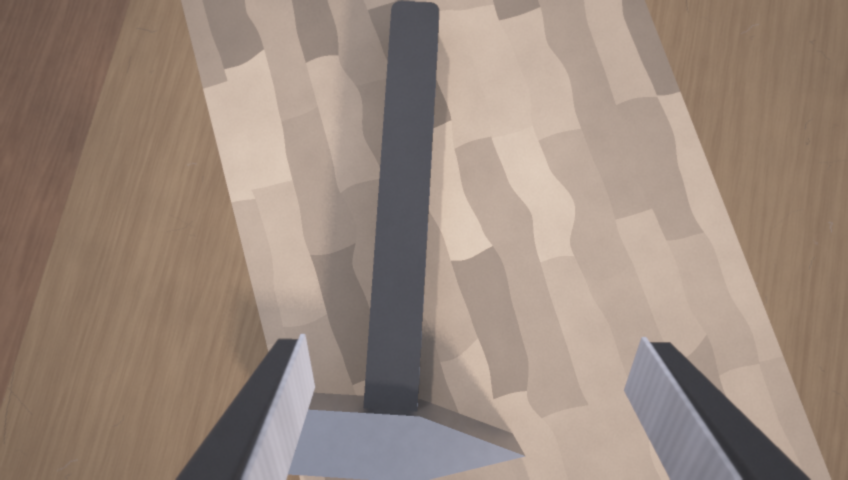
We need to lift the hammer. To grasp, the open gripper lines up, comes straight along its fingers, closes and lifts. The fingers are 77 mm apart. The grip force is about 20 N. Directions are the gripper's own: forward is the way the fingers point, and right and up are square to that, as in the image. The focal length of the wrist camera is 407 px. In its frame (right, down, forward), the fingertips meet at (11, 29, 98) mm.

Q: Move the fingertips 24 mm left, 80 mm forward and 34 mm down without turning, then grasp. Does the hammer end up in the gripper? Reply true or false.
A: true

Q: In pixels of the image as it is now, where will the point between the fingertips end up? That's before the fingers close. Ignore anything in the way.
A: (398, 286)

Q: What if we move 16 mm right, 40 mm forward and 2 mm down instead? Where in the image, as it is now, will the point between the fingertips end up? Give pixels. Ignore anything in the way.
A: (507, 276)

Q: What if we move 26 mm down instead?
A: (465, 432)

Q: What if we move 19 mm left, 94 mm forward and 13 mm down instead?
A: (410, 229)

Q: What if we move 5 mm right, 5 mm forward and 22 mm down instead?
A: (482, 405)

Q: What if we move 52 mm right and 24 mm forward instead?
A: (643, 303)

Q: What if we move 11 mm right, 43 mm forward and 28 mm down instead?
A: (486, 332)

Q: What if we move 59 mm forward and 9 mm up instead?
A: (457, 221)
